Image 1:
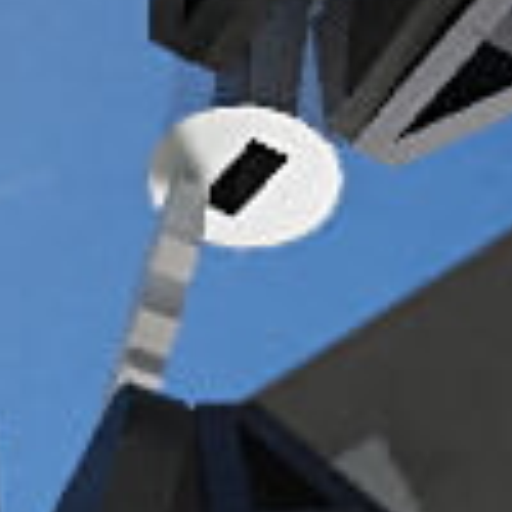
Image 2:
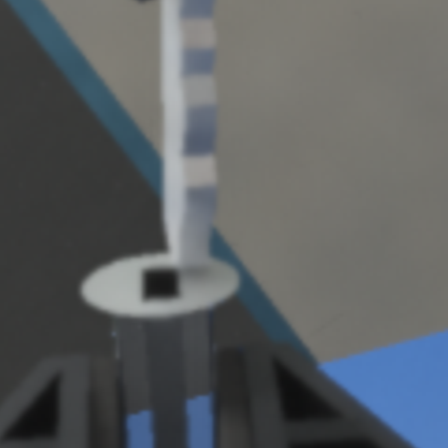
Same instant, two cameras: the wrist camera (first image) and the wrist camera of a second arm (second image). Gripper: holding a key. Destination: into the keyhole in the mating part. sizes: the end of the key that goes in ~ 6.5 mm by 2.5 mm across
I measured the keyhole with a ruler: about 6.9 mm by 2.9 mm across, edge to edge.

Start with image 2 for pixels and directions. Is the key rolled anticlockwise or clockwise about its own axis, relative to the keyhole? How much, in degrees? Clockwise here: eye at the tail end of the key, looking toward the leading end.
Anticlockwise, 13 deg
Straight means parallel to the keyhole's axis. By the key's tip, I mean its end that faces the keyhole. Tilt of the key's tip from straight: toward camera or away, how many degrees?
Toward, 5°
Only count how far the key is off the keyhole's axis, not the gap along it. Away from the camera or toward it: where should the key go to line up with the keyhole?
Toward it
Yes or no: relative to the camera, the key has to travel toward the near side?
Yes
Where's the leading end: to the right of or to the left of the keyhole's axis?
Right
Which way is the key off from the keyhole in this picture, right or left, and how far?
Right, 2.4 mm
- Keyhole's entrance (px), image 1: [242, 178]
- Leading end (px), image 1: [188, 191]
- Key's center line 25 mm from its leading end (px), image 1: [101, 498]
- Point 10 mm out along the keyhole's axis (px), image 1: [226, 291]
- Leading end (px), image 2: [190, 263]
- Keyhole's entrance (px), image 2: [160, 283]
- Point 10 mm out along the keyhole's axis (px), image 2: [152, 159]
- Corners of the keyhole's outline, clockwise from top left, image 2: [141, 269], [177, 266], [180, 299], [142, 302]
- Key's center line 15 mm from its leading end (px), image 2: [189, 70]
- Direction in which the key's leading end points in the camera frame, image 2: [0.03, 0.89, 0.45]
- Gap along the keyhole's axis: 0.5 mm
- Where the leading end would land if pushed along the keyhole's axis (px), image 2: [190, 269]
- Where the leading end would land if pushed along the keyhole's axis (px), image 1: [189, 186]
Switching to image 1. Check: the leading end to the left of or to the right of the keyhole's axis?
Left
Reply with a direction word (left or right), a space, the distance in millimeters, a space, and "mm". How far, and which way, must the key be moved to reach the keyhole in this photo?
right 3.4 mm
